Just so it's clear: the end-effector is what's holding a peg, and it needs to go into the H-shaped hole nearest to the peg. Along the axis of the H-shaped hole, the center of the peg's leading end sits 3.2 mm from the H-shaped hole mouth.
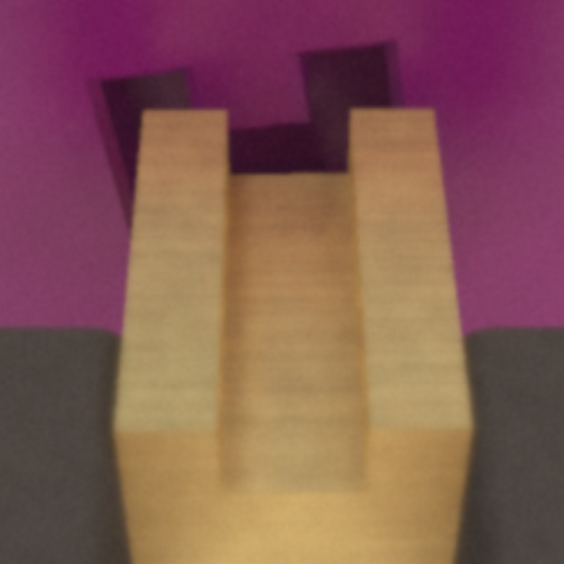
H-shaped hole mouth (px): [263, 185]
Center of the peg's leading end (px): [288, 219]
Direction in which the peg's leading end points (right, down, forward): [-0.01, -0.75, 0.66]
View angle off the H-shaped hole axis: 38°
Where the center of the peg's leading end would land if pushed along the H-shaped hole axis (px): [288, 195]
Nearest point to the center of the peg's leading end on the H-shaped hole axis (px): [263, 209]
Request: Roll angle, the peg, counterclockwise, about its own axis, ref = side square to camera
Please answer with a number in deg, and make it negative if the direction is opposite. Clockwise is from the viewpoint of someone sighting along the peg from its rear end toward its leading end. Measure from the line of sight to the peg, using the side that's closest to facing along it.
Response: -1
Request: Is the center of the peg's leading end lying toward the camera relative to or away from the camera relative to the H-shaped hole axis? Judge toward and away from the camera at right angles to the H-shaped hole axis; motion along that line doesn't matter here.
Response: Away
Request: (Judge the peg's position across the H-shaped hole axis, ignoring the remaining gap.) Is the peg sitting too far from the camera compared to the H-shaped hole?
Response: Yes
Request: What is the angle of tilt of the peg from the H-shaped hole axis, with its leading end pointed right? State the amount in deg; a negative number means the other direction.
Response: -1
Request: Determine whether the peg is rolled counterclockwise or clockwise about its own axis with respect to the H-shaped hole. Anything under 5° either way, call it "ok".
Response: Clockwise
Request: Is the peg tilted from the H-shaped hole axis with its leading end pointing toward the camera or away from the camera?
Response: Toward
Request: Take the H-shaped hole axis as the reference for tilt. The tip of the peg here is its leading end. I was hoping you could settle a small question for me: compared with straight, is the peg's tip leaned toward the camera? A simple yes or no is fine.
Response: Yes
